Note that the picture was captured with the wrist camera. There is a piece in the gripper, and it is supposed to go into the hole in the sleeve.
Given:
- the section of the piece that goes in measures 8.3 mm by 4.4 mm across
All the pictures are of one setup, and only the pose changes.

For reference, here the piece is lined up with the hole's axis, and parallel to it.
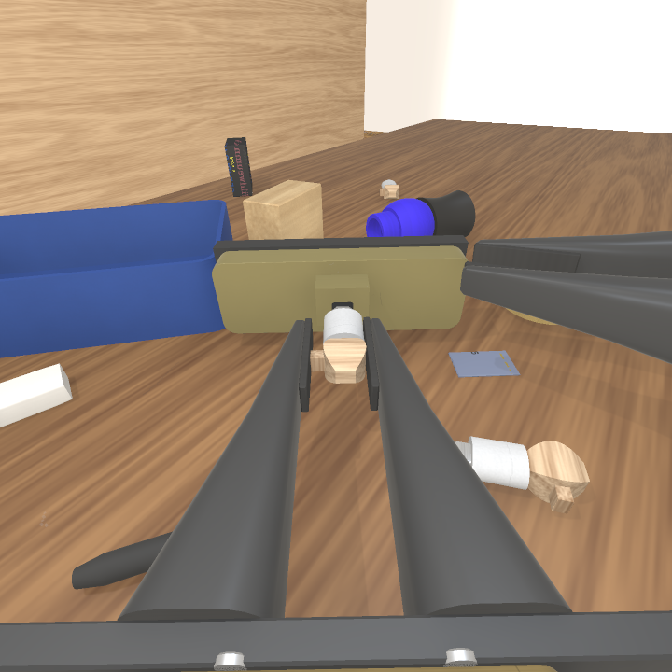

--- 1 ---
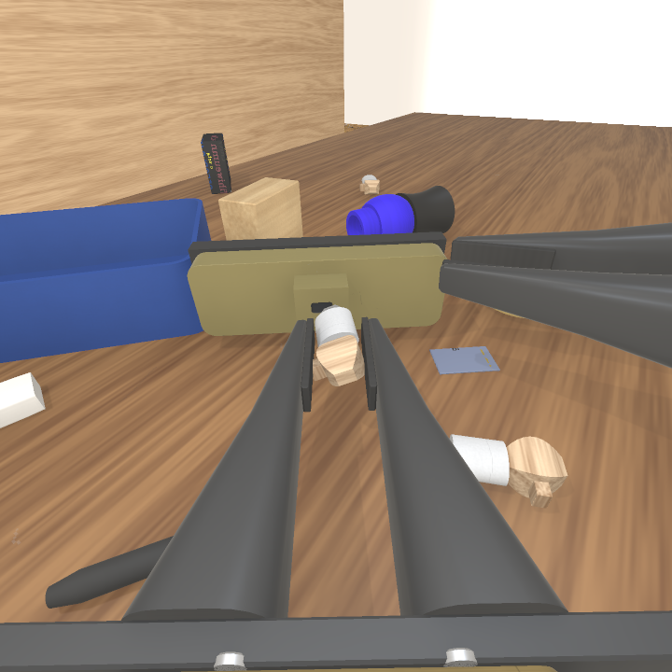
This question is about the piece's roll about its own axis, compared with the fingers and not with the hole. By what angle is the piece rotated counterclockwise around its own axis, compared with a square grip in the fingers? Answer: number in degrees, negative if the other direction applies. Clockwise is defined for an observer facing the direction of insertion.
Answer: 17

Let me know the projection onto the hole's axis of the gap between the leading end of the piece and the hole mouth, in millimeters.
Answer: 0.4 mm

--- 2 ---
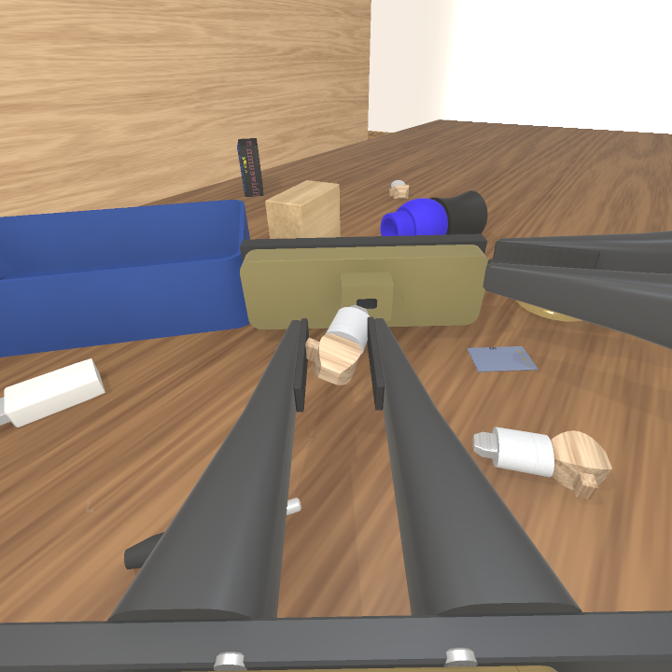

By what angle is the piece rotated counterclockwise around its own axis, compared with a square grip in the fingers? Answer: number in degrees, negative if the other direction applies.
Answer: -15

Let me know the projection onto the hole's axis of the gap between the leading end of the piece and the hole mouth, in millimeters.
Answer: 7.6 mm

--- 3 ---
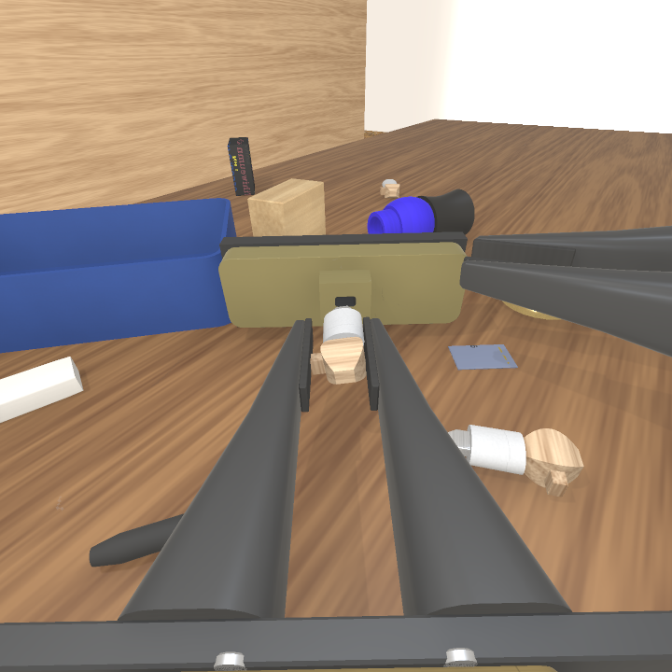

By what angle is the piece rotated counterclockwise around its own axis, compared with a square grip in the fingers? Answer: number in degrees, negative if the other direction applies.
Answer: 8

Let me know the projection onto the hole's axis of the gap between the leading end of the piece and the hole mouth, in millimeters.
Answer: 7.1 mm

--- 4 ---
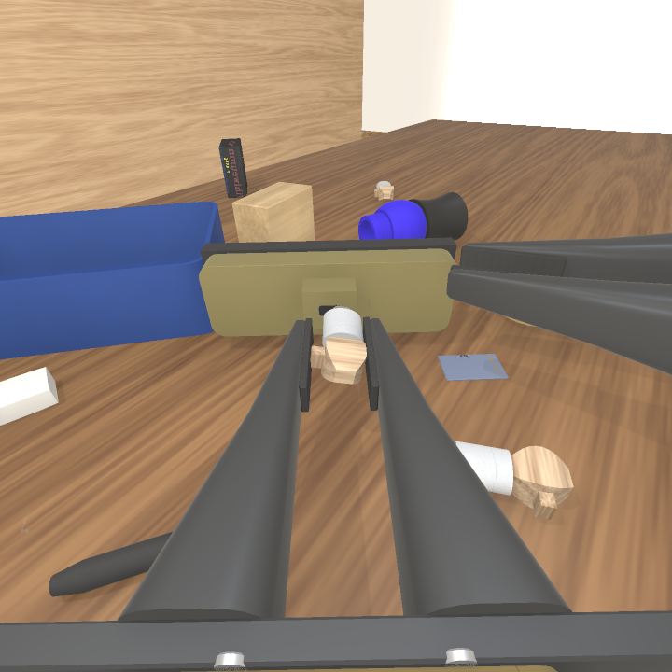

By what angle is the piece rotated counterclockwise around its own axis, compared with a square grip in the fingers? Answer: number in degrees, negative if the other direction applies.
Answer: -10

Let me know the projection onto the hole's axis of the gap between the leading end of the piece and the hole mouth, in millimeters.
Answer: 0.2 mm

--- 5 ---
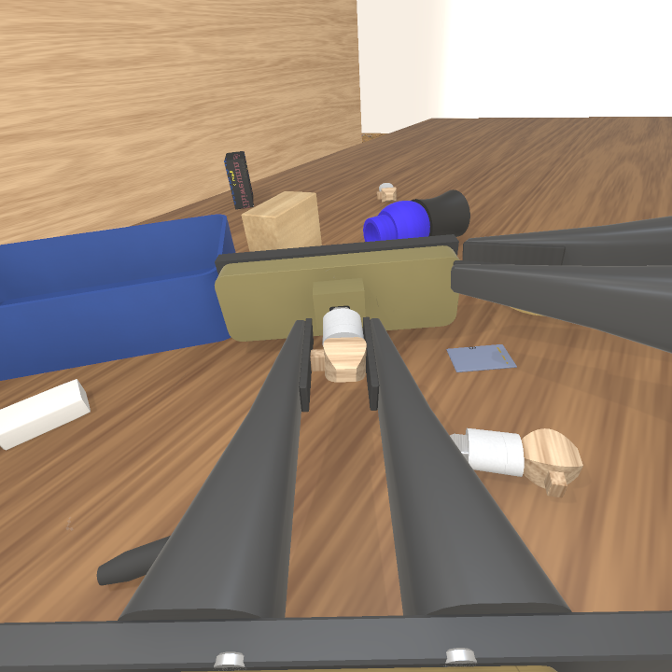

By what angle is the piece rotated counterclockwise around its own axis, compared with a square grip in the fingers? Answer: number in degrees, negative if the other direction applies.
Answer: 0

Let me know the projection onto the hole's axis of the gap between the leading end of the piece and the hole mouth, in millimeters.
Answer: 6.4 mm

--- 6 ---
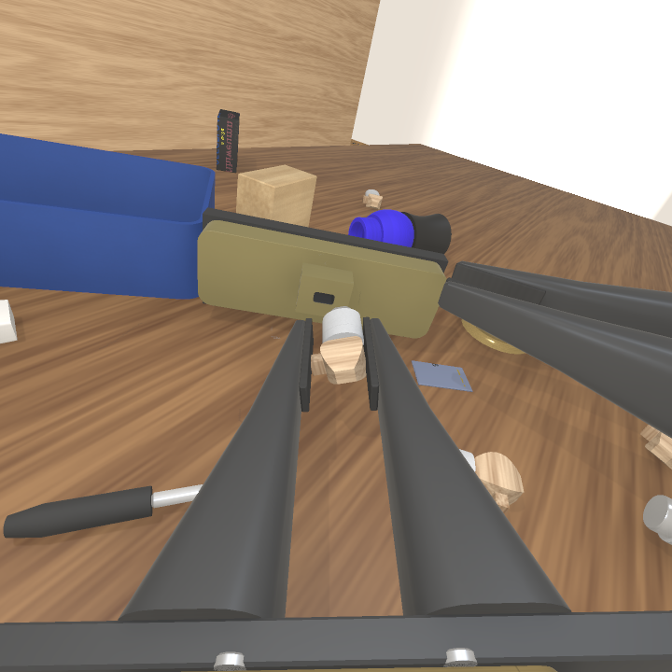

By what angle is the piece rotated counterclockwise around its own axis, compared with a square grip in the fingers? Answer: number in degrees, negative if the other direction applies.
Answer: 9

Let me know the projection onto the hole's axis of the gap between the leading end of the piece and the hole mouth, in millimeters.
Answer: 6.6 mm

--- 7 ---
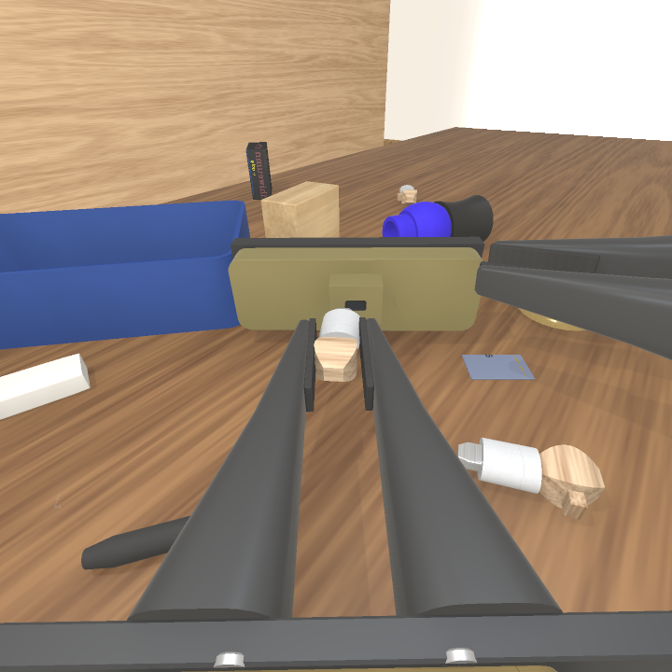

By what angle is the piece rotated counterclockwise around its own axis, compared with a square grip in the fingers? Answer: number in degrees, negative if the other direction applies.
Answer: 0

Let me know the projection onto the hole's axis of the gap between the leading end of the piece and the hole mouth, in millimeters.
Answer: 2.7 mm
